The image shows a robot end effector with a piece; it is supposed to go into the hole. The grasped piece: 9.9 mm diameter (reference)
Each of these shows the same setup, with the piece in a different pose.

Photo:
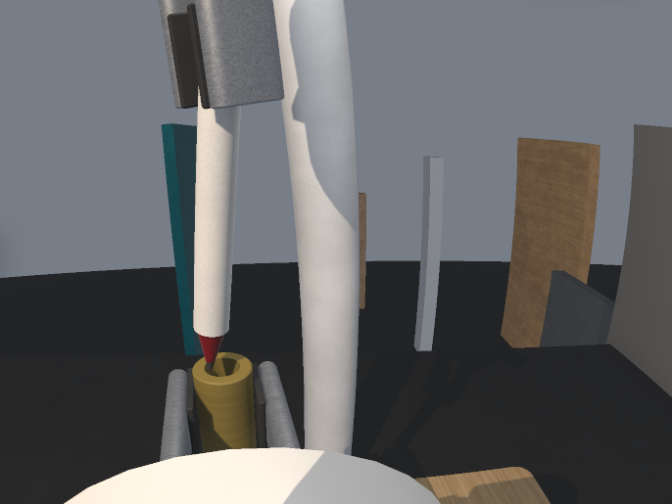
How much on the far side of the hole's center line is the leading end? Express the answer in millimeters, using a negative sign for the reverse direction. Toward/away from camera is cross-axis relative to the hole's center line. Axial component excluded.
-1.3
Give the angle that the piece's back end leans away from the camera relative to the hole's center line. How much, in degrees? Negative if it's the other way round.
-5
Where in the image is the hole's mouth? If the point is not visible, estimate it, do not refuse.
(222, 366)

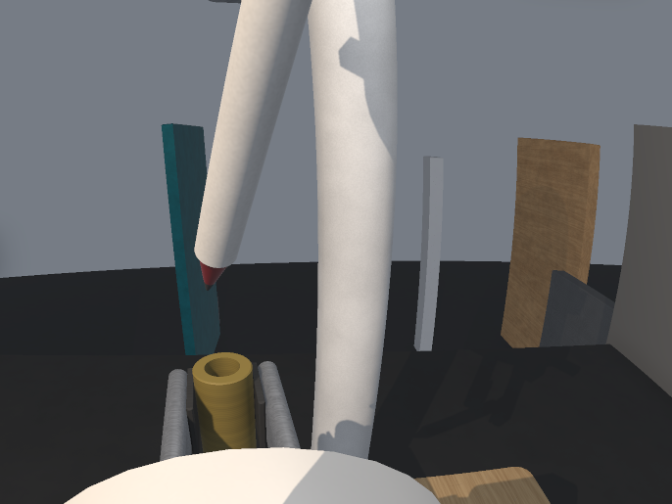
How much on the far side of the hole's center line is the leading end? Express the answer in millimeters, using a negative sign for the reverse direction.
-10.2
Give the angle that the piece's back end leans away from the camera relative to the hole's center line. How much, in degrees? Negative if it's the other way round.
-32
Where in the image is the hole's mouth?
(222, 366)

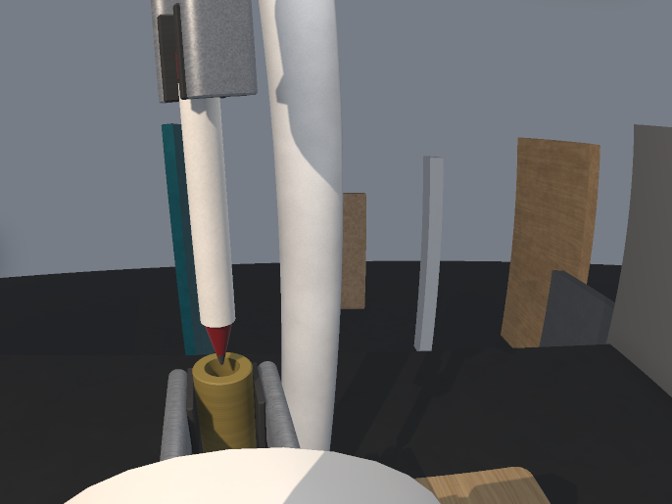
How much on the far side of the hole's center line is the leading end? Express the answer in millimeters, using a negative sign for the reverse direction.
0.0
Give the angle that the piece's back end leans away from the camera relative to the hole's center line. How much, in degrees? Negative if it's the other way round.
0
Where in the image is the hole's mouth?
(222, 366)

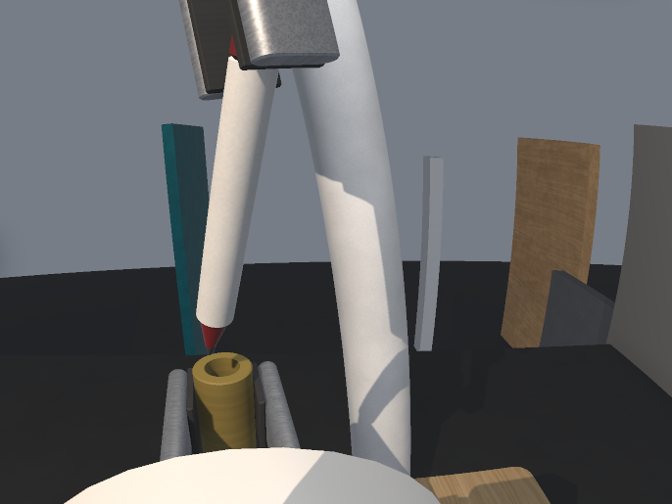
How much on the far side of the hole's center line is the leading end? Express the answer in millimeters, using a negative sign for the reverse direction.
-4.2
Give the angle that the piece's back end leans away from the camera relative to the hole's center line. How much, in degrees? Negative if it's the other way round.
-16
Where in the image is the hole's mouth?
(222, 366)

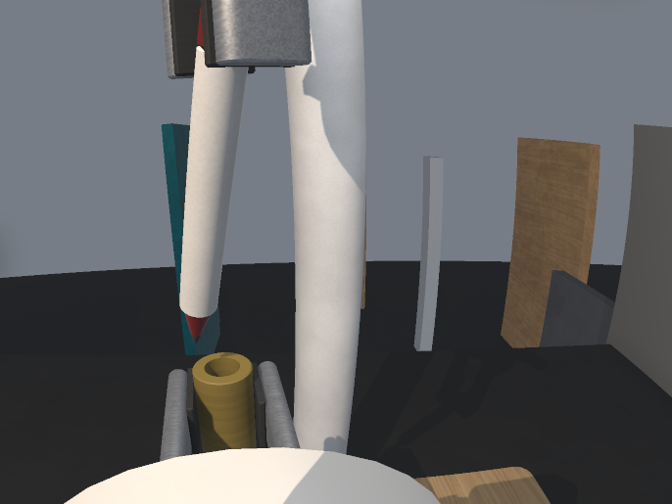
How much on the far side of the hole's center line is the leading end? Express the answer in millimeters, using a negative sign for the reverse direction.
-2.3
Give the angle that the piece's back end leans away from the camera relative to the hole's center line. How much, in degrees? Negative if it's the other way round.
-20
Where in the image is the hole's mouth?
(222, 366)

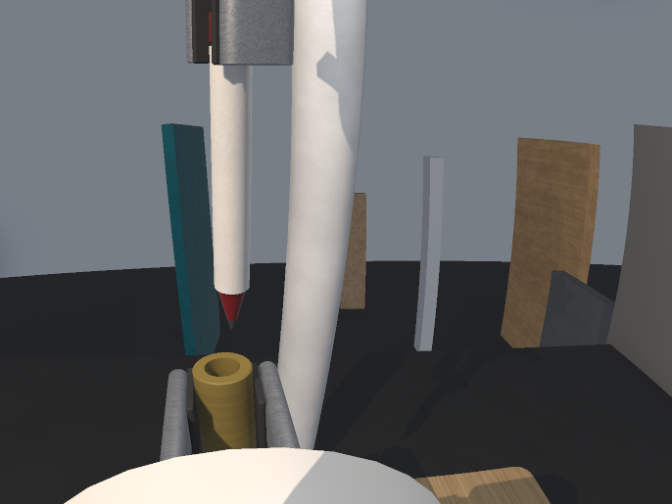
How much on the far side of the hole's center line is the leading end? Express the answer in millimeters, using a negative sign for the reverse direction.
5.3
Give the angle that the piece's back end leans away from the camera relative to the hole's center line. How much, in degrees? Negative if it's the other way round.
-8
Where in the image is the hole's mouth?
(222, 366)

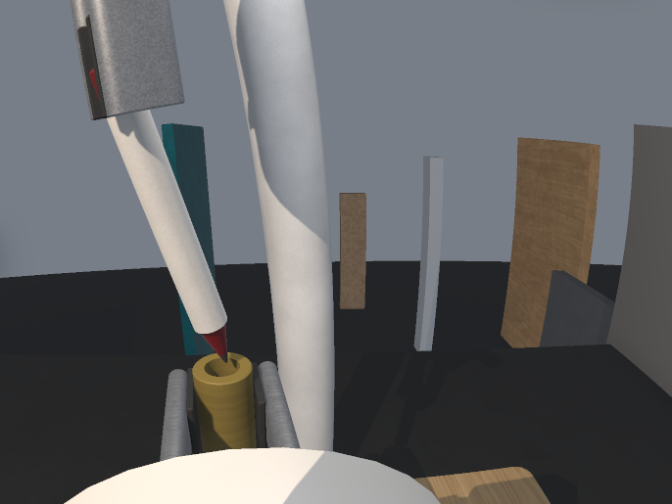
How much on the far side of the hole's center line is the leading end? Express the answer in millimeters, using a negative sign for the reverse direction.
-0.1
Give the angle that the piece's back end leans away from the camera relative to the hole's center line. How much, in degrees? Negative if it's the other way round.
-7
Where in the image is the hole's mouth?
(222, 366)

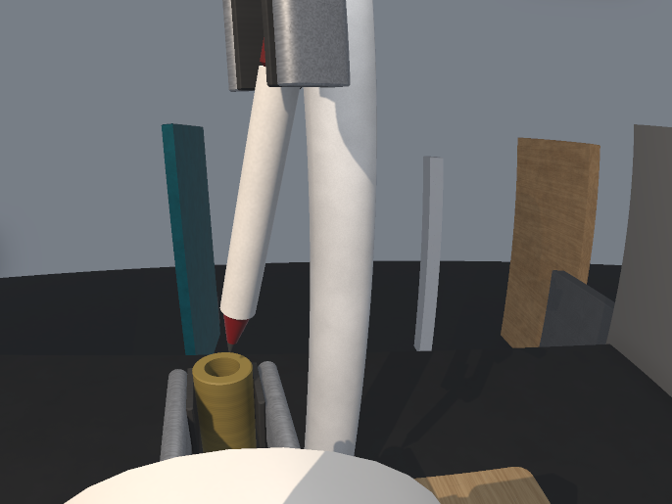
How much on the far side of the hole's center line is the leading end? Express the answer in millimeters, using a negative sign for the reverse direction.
0.8
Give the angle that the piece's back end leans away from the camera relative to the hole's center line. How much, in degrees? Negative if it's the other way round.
-9
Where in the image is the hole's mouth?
(222, 366)
